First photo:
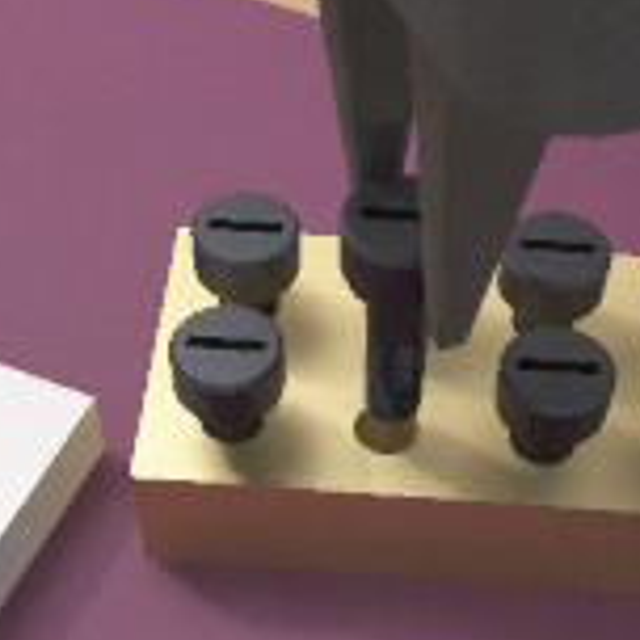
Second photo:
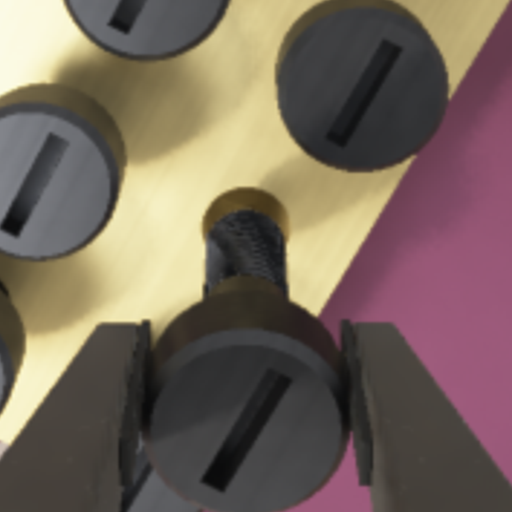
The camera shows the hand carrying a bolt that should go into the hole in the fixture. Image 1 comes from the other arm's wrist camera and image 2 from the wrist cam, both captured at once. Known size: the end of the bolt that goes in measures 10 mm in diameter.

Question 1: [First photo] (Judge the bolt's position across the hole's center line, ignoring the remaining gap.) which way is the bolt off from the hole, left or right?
right
